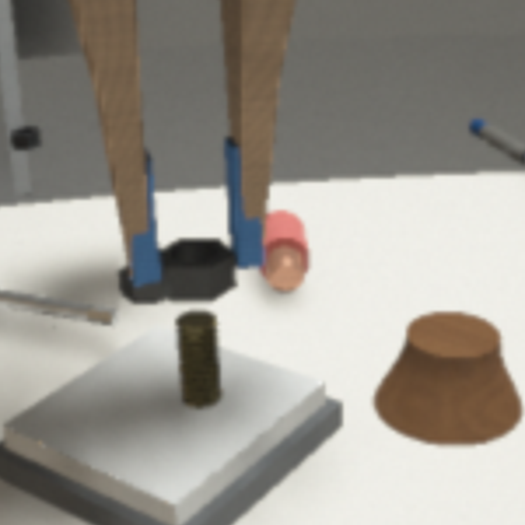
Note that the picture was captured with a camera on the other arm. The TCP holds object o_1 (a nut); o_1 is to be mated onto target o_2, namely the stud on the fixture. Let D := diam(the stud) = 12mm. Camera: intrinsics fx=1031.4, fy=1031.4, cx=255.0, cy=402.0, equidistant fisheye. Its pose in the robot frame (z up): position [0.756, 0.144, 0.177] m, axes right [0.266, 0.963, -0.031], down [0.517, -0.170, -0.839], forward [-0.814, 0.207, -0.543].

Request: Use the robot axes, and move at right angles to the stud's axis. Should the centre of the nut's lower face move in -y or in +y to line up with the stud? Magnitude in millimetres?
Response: -y, 1 mm
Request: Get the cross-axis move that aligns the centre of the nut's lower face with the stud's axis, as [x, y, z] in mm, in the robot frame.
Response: [0.3, -0.8, 0.0]
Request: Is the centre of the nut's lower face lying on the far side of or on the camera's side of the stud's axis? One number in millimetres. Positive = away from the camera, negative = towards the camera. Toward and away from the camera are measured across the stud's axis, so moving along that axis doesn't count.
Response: 0
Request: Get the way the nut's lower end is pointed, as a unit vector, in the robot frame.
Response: [0.00, 0.00, -1.00]
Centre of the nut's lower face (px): [196, 286]
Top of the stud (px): [196, 318]
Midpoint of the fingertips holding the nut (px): [196, 268]
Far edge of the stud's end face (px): [195, 308]
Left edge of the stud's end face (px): [175, 320]
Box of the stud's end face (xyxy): [175, 308, 217, 328]
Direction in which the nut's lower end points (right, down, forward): [0.03, 0.84, 0.54]
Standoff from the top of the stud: 9 mm
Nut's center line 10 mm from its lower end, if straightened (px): [194, 253]
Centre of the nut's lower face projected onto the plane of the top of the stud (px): [198, 317]
